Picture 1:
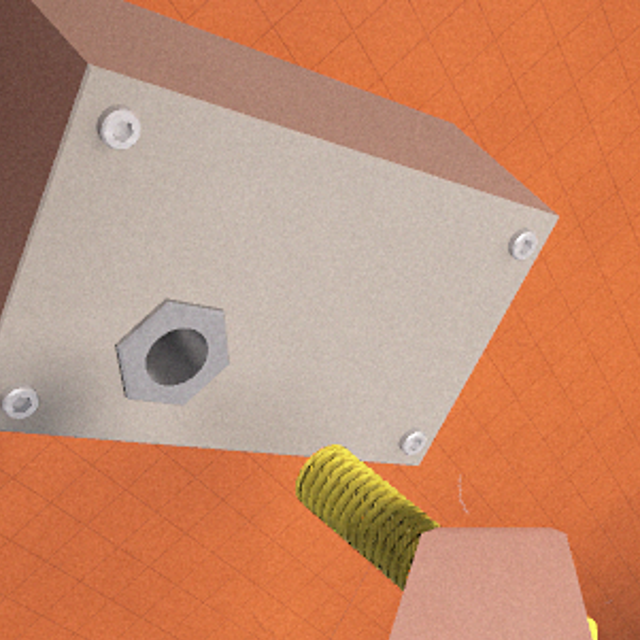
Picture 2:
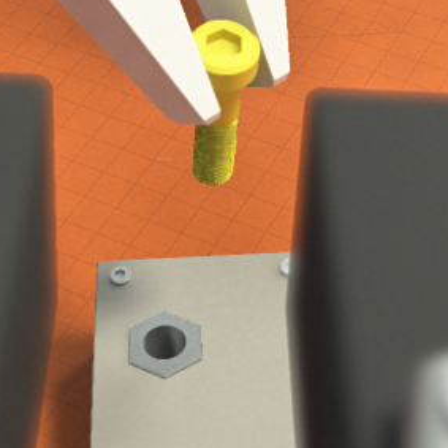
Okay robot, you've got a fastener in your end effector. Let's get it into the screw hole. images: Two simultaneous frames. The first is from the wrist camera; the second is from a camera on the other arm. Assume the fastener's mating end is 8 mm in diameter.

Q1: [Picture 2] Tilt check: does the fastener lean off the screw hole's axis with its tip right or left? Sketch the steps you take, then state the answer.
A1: Tip at (212, 170)
30 mm back along its center line: (221, 68)
If it were straight, that would be at (204, 52)
The difference has a component of 15.1 px right
At about 5.66 px/mm, that's 15.1 / 5.66 = 2.7 mm
Its back end leans asin(2.7 / 30) = 5° that way, so its tip points left
Final answer: Left

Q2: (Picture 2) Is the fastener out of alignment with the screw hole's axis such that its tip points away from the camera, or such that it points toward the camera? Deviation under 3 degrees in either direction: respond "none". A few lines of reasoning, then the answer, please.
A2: If it were straight, the fastener would be seen about 44° from end-on
It's seen about 37° from end-on
Its back end leans 44 - 37 = 7° toward the camera, so its tip points away from the camera
Final answer: Away

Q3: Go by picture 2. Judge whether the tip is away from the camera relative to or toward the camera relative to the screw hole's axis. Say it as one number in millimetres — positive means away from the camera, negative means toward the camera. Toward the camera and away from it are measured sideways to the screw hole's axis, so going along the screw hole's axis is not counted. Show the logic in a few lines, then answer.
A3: Picture 2: tip at (212, 170), screw hole at (164, 342)
Picture 1: tip at (321, 473), screw hole at (177, 357)
Let g be the gap along the axis, d the offset away from picture 2's camera, and s the offset to the right in picture 2
s ≈ 12.7 mm
In picture 2 it looks 31.9 mm out along the axis: 0.61 g + 0.79 d - 0.03 s = 31.9
In picture 1 it looks 18.7 mm out along the axis: 0.69 g - 0.56 d - 0.46 s = 18.7
Solving: g = 42.3 mm, d = 8.2 mm
Final answer: 8.2

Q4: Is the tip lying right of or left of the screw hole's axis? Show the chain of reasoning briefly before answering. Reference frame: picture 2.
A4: Tip at (212, 170), screw hole at (164, 342)
Gap along the axis ≈ 42.4 mm
Pushed straight in, it lands at (221, 307)
Its miss has a component of 59.3 px right
Scale that way ≈ 4.67 px/mm
Offset = 59.3 / 4.67 = 12.7 mm
Final answer: Right
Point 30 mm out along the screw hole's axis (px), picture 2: (153, 249)
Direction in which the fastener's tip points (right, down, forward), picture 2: [-0.10, 0.54, 0.84]
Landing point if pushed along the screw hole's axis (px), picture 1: (152, 266)
